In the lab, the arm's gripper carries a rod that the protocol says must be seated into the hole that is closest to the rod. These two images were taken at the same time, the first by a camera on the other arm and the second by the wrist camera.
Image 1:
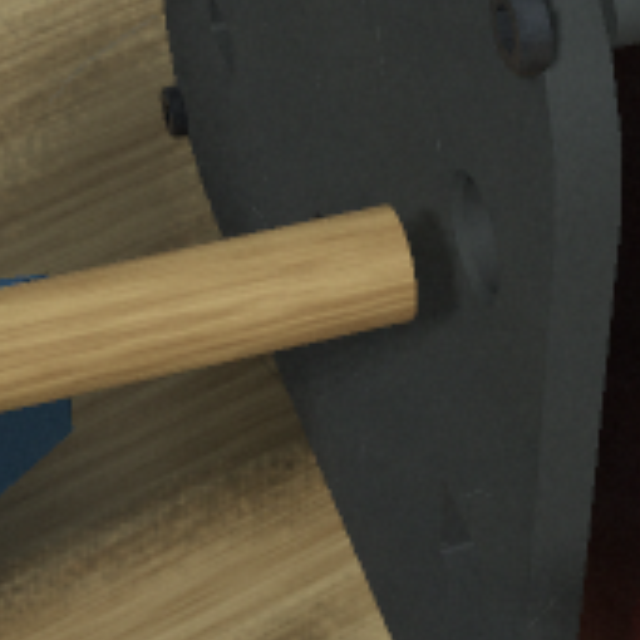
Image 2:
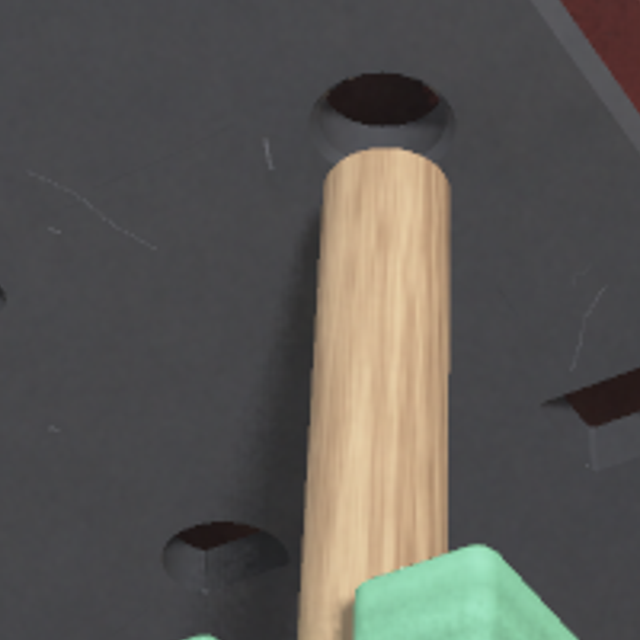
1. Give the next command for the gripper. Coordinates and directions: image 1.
Shift the rod 1 mm toward the camera. Then guide it straight in.
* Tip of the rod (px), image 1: [398, 262]
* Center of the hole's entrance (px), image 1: [474, 237]
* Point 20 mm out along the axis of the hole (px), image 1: [197, 302]
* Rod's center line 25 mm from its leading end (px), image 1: [45, 340]
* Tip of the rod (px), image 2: [386, 193]
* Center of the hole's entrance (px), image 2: [382, 126]
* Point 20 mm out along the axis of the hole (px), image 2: [378, 355]
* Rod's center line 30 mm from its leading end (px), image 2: [374, 574]
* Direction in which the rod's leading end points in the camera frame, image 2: [-0.01, -0.72, 0.69]
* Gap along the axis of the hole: 6 mm
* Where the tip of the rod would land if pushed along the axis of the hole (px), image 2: [387, 133]
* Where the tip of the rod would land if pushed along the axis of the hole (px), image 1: [473, 244]
